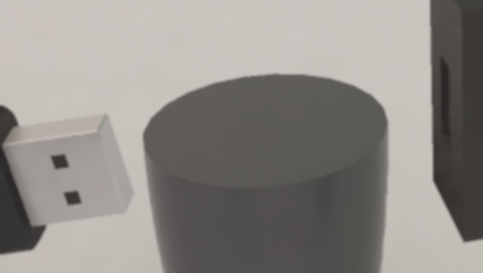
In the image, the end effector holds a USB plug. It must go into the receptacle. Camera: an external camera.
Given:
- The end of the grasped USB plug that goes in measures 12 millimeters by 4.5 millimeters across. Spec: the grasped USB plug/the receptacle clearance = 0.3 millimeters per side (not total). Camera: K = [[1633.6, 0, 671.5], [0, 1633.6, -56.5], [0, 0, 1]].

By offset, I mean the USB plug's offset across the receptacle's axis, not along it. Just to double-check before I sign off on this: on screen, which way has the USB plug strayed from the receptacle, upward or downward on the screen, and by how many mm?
Downward, 2 mm
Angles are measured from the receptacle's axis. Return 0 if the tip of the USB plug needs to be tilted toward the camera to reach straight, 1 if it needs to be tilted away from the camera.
1
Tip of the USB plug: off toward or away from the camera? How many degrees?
Toward, 22°
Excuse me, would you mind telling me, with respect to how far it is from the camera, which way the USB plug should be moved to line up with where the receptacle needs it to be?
Farther from the camera
